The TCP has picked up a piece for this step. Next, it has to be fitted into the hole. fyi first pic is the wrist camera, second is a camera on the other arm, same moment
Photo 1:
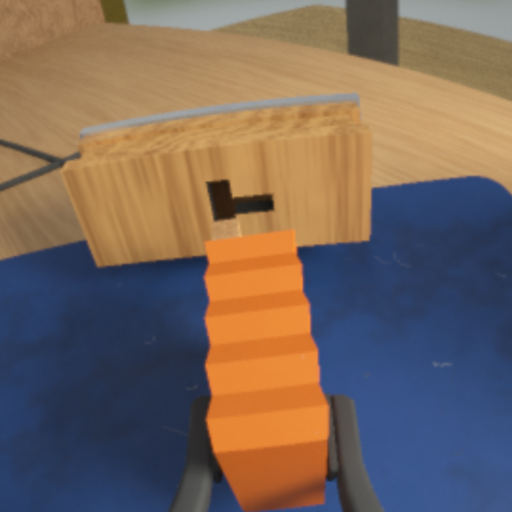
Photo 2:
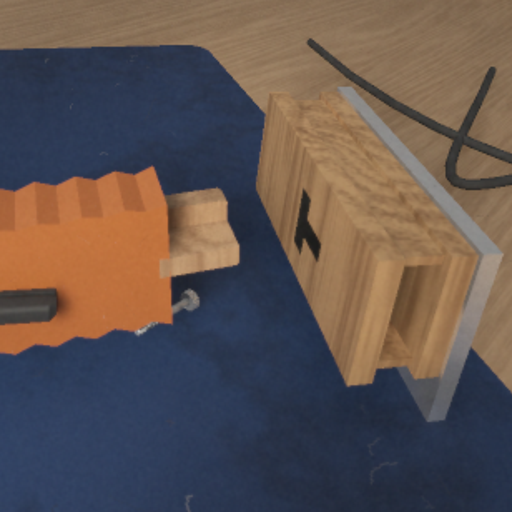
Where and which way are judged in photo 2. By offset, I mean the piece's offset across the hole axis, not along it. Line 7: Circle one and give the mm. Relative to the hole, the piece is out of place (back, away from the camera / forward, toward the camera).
Forward, toward the camera, 6.2 mm

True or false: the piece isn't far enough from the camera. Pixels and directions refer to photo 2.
True
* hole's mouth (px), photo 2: [308, 233]
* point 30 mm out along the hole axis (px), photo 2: [222, 237]
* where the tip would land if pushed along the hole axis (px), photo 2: [314, 231]

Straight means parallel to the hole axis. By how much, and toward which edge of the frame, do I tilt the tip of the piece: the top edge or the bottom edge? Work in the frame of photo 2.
7° toward the bottom edge
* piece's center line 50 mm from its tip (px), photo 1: [268, 384]
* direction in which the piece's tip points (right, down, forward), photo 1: [-0.07, -0.76, 0.65]
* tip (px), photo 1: [253, 242]
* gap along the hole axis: 28.8 mm
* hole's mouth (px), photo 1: [242, 205]
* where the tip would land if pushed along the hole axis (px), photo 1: [253, 194]
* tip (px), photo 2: [229, 234]

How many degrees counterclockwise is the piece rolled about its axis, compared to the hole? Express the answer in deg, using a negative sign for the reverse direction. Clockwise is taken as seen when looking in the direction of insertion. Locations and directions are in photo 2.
0
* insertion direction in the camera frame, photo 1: [0.00, -0.70, 0.71]
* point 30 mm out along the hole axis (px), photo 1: [240, 257]

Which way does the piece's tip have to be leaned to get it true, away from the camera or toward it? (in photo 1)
Away

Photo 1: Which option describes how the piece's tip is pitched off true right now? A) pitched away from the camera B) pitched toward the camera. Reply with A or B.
B

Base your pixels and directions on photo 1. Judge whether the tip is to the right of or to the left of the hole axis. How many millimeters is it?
right, 3.9 mm

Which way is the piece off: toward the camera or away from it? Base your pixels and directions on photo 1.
Toward the camera, 4.9 mm.

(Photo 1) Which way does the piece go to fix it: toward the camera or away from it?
Away from the camera, 4.9 mm.
